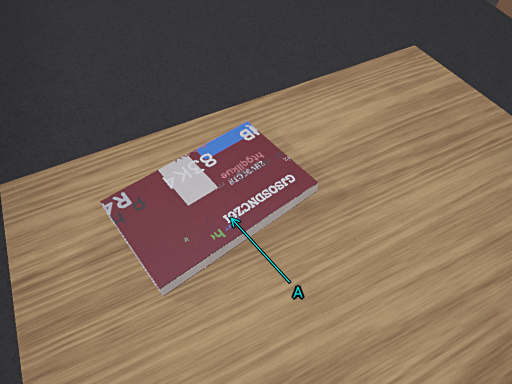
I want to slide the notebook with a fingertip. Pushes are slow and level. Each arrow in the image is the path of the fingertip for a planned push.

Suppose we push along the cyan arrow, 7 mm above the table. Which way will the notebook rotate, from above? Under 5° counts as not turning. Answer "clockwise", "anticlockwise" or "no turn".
no turn

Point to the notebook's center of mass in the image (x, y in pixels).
(211, 196)
